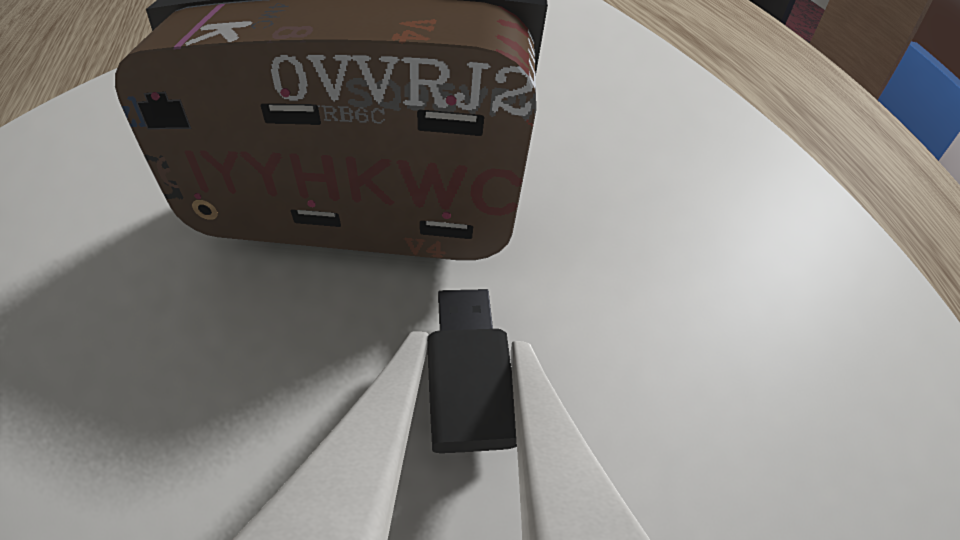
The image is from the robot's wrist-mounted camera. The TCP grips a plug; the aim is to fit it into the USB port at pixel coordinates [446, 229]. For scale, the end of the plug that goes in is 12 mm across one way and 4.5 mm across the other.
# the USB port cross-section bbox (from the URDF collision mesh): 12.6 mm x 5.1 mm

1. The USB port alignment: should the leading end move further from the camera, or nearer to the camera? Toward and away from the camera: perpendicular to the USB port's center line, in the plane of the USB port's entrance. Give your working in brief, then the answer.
Leading end at [463, 294], USB port at [446, 229]
Gap along the axis ≈ 10.4 mm
Pushed straight in, it lands at [466, 260]
Its miss has a component of 27.5 px further from the camera
Scale that way ≈ 2.57 px/mm
Offset = 27.5 / 2.57 = 10.7 mm
Answer: Nearer

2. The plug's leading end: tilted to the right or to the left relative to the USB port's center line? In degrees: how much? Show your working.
Leading end at [463, 294]
30 mm back along its center line: [473, 412]
If it were straight, that would be at [451, 412]
The difference has a component of 21.7 px to the right
At about 4.76 px/mm, that's 21.7 / 4.76 = 4.6 mm
Its rear end leans asin(4.6 / 30) = 9° that way, so its leading end points to the left
Answer: Left, 9°

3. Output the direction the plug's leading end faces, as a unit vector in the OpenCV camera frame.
[-0.09, -0.80, 0.59]

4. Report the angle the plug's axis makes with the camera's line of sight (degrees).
56°

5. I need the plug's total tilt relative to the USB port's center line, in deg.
9°
